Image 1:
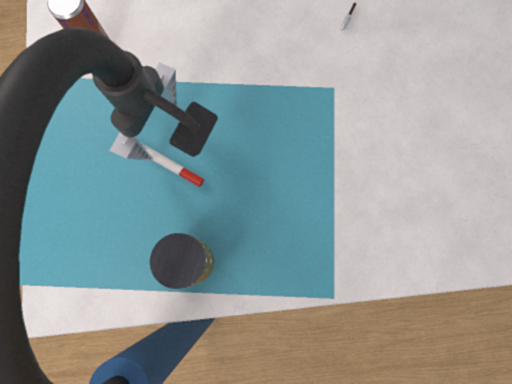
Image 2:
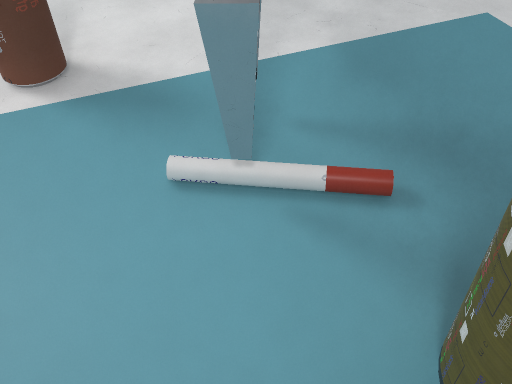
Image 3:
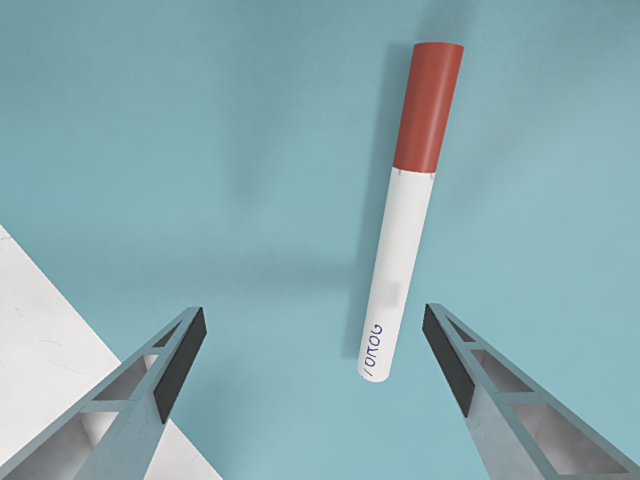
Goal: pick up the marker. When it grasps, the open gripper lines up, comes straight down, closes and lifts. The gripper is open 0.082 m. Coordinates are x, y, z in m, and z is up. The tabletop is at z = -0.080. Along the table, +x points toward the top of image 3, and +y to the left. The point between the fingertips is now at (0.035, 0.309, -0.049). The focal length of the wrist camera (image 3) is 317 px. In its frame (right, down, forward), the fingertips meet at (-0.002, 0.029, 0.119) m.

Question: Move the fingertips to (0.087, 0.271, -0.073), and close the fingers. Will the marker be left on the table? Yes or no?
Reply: No

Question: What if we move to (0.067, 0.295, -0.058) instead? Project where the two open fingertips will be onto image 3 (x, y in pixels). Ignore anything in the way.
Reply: (239, 230) and (467, 227)

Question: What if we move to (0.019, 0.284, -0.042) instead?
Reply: (273, 365) and (491, 361)

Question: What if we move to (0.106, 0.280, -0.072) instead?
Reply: (278, 112) and (508, 111)

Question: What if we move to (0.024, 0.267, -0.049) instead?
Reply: (317, 341) and (526, 338)
